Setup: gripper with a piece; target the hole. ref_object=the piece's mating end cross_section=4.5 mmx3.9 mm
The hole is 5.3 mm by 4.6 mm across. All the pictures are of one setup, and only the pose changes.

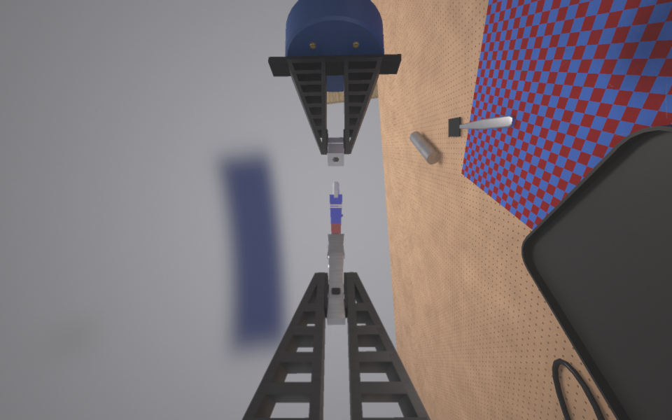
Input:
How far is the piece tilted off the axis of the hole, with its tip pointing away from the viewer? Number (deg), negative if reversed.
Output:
0
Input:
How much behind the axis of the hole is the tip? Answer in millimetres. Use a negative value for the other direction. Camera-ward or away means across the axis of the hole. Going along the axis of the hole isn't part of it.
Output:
0.0
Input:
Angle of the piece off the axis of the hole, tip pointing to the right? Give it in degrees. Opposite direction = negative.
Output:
0
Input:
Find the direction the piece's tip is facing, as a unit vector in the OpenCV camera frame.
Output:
[0.00, -0.72, 0.70]

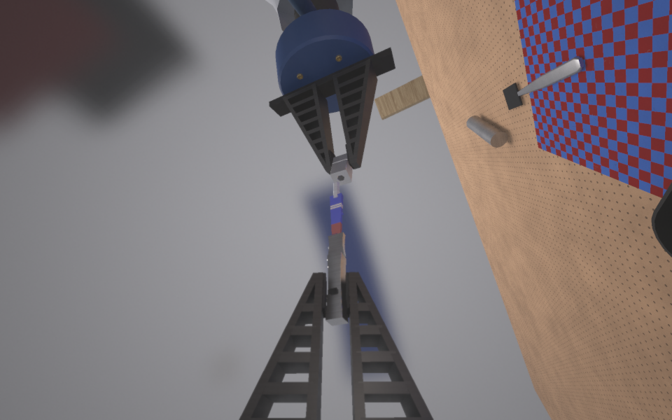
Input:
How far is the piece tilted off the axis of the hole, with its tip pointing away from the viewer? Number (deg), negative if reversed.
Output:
-3
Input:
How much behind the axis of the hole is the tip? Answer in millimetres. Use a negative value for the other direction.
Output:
-2.3
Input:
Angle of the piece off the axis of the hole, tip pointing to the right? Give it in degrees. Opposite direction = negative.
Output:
-6
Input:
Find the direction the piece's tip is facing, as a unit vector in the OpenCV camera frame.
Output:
[0.00, -0.72, 0.70]

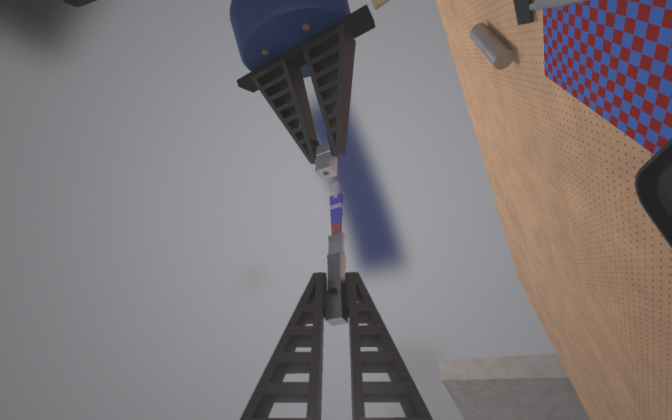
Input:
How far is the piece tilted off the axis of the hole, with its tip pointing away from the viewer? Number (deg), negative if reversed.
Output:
+16
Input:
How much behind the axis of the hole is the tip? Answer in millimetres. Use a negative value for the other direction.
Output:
-3.7
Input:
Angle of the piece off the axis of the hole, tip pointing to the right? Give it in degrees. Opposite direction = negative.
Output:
0
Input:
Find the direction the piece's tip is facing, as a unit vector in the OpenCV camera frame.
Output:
[0.00, -0.72, 0.70]

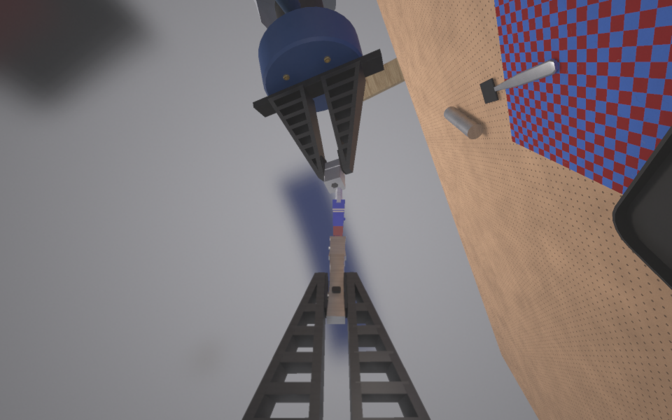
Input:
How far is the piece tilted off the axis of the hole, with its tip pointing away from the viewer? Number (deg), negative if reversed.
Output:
+4
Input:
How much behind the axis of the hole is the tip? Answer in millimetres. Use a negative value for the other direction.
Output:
-0.7
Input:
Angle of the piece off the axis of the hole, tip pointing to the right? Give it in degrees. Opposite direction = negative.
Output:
+1
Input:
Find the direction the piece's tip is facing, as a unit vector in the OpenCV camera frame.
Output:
[0.02, -0.66, 0.75]

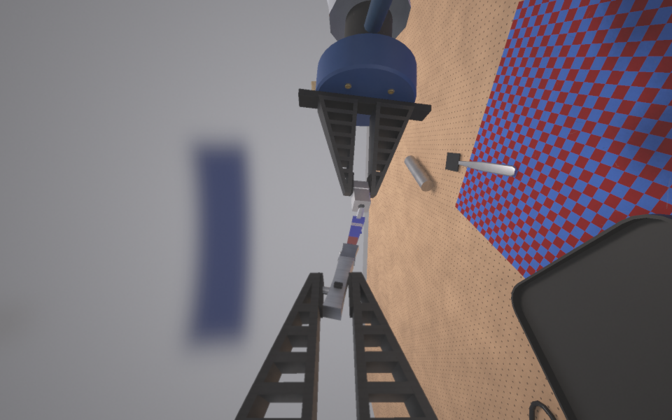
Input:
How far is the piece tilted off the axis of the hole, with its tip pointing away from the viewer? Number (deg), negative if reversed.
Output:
+19
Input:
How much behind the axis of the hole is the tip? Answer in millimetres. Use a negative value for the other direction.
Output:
-1.9
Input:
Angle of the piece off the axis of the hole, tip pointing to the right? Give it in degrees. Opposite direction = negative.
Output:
+10
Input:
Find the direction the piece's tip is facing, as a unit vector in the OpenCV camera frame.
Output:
[0.22, -0.47, 0.86]

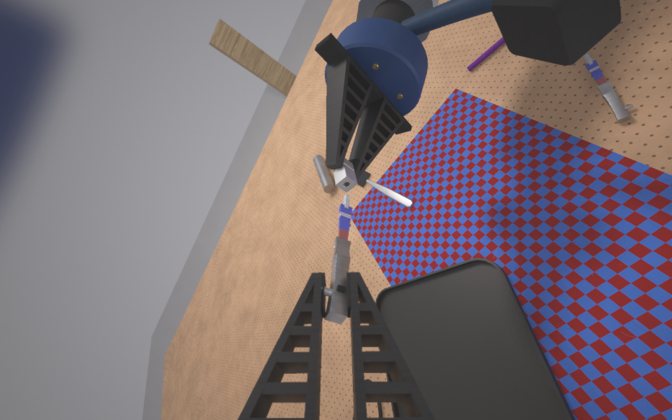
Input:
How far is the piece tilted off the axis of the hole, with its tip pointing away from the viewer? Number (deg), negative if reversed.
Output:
+15
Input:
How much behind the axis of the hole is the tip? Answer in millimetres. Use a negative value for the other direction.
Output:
+1.3
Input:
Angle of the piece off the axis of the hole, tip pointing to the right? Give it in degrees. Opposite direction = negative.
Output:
+9
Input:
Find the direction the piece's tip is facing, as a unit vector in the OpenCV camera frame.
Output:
[0.09, -0.60, 0.80]

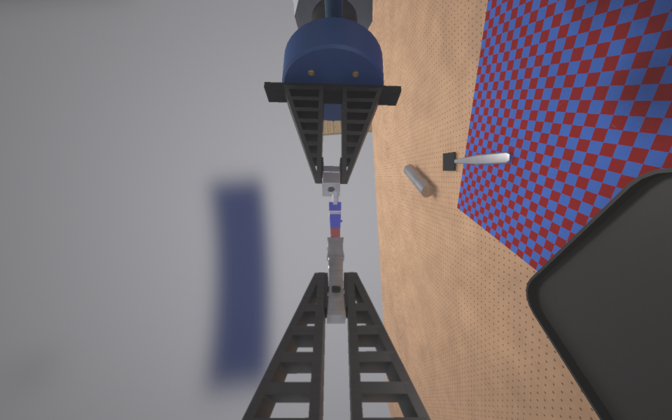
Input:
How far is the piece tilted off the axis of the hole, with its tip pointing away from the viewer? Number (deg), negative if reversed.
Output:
0
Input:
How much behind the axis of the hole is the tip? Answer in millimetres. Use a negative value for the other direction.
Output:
+2.5
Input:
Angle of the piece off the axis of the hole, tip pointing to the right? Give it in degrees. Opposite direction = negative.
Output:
0
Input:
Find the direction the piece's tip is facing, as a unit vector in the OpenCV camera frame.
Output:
[-0.01, -0.63, 0.77]
